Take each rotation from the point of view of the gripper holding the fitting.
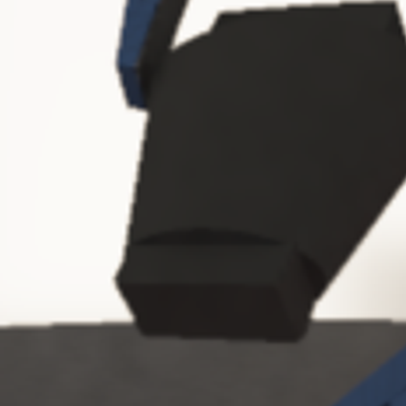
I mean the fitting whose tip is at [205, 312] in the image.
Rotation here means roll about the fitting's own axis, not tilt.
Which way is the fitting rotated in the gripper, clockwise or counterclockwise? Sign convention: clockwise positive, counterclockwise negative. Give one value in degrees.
17

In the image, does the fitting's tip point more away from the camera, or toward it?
toward

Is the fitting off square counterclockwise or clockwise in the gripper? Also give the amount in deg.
17° clockwise
